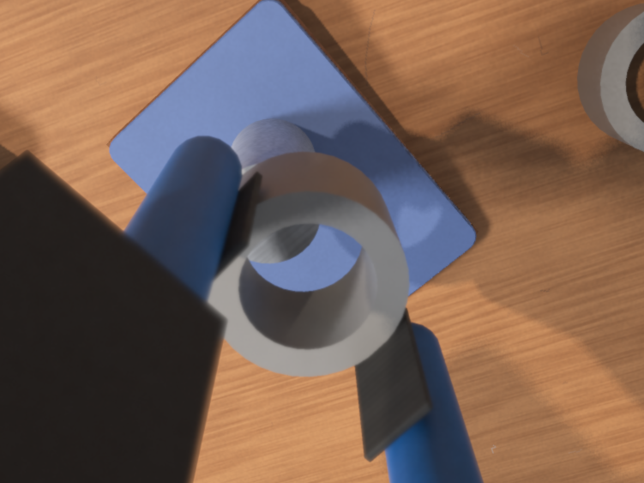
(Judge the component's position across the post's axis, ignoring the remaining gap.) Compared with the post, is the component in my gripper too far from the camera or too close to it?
It's too far from the camera.
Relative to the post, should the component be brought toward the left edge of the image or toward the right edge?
It should be brought toward the left edge.
